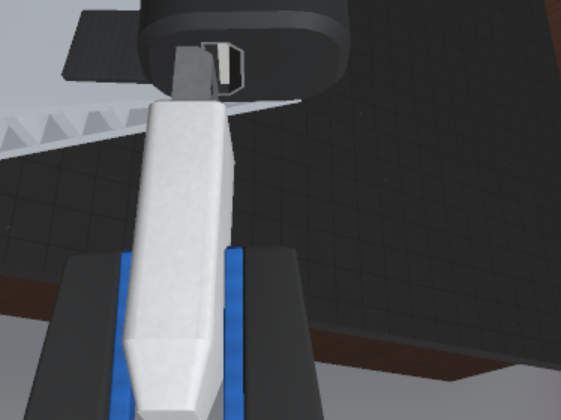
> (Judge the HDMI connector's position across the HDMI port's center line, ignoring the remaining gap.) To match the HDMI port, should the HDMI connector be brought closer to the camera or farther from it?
Farther

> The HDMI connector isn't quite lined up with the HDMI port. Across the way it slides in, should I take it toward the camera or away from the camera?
away

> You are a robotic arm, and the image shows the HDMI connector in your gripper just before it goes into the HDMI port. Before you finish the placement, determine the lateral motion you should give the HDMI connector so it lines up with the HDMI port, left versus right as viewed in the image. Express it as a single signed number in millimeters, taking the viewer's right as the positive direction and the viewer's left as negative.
+3.4 mm

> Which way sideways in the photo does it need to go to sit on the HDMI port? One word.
right

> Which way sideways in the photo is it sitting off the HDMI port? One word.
left

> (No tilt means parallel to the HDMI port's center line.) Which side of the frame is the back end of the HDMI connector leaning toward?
Left

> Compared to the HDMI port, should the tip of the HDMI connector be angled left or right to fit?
Left.

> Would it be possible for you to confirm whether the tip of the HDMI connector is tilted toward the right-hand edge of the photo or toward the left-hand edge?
It is tilted toward the right-hand edge.
